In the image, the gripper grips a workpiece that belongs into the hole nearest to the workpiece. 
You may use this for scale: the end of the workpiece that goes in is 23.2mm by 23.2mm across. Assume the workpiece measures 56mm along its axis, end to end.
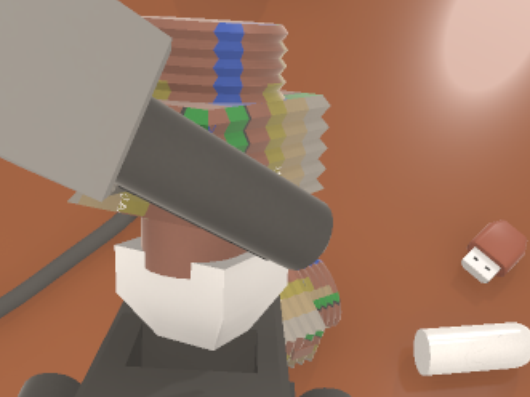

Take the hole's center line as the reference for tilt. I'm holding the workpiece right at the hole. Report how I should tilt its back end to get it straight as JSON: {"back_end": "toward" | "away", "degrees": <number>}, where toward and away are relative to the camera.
{"back_end": "away", "degrees": 2.5}
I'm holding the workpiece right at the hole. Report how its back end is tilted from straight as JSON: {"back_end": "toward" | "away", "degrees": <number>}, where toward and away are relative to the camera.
{"back_end": "toward", "degrees": 2.5}
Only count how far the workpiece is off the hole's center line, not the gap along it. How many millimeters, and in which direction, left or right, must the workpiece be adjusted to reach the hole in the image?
1.4 mm, left
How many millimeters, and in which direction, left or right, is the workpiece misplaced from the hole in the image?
1.4 mm, right
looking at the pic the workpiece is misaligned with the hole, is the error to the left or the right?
to the right
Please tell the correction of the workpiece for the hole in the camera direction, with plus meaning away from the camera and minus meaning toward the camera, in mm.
-3.4 mm
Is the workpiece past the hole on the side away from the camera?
Yes
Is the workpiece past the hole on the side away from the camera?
Yes
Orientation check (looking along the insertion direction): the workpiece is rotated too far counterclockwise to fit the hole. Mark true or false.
False
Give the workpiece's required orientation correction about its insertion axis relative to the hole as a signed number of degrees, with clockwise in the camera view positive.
-30.6°
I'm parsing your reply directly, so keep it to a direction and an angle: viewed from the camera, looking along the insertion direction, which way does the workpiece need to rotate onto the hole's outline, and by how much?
counterclockwise 30.6°
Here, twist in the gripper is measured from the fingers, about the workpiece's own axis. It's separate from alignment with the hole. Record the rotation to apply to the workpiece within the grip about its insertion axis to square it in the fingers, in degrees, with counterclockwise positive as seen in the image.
-24.3°
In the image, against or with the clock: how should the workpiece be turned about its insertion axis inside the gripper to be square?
with the clock
